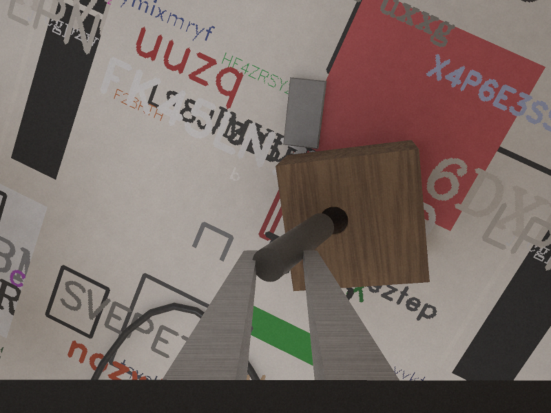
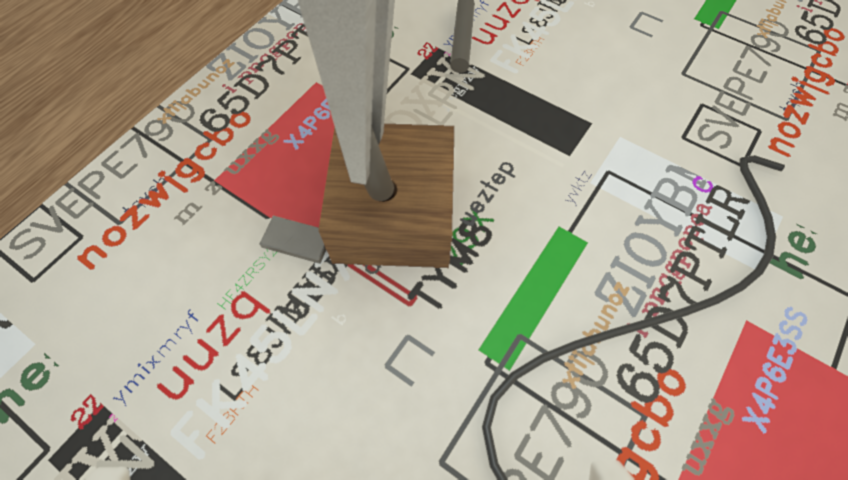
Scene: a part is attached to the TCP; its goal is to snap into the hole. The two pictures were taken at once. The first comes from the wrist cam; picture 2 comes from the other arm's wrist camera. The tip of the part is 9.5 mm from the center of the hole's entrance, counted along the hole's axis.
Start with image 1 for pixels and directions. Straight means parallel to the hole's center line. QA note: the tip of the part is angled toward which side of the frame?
Right
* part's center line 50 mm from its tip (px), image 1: (278, 257)
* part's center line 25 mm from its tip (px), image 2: (371, 168)
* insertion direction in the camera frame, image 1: [0.17, -0.23, 0.96]
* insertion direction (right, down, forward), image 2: [0.01, 0.43, 0.90]
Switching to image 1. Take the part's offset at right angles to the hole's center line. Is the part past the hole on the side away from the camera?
Yes
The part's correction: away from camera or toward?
Toward the camera.
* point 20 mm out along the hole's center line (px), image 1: (331, 232)
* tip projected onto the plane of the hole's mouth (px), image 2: (382, 199)
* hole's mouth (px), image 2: (383, 189)
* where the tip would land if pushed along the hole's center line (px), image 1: (322, 221)
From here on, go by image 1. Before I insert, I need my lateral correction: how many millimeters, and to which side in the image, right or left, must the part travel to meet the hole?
5 mm, right
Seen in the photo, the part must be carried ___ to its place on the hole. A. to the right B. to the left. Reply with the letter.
A
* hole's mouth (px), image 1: (333, 220)
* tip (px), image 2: (380, 188)
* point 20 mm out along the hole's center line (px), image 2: (380, 165)
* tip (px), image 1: (320, 226)
